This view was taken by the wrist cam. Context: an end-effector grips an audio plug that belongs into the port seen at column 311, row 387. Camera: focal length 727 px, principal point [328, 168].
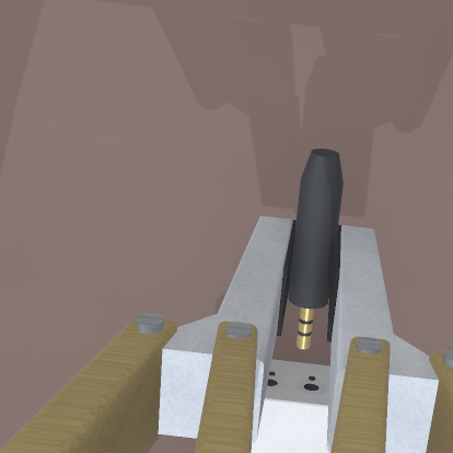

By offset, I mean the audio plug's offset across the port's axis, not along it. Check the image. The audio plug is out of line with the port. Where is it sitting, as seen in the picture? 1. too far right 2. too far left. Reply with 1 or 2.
2

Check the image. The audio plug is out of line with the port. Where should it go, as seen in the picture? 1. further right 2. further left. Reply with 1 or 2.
1

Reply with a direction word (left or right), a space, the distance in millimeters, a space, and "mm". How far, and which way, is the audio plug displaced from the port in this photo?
left 3 mm

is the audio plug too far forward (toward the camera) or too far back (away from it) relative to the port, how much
too far forward, 5 mm

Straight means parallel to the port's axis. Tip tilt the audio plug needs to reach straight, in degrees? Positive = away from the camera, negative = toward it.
-8°

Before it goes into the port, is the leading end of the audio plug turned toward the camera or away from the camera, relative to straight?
away
